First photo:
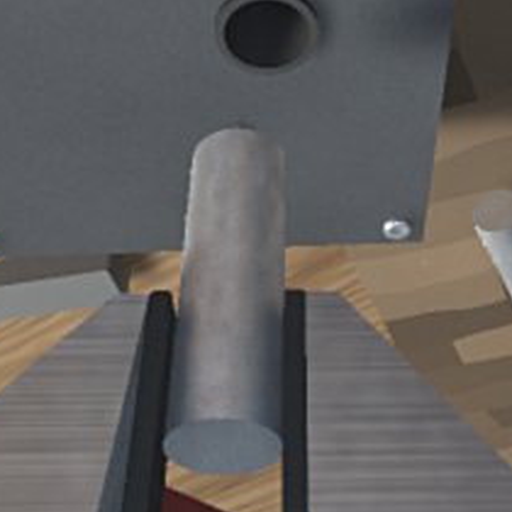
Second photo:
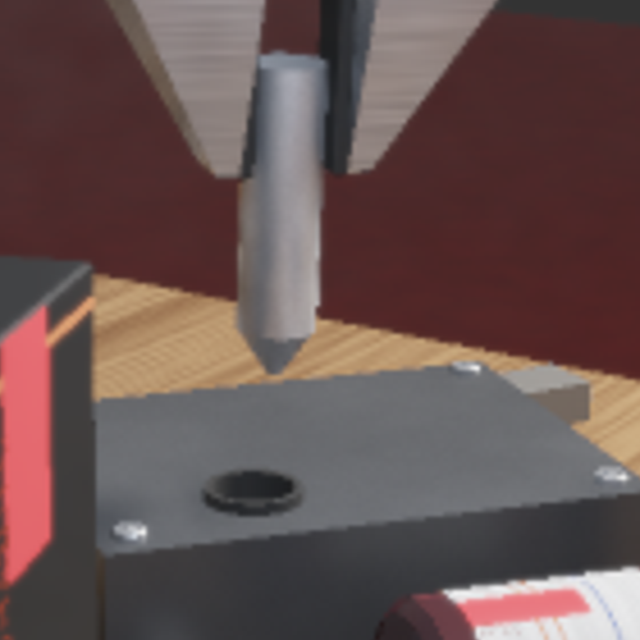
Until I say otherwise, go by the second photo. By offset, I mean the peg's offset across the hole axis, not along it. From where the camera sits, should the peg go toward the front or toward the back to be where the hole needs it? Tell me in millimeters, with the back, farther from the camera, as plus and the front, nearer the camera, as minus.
-2.7 mm
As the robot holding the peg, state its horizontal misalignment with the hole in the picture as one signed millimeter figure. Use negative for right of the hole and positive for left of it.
-3.1 mm
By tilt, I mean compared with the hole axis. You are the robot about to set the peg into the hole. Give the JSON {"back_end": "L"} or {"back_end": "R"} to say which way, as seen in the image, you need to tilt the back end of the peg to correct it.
{"back_end": "L"}
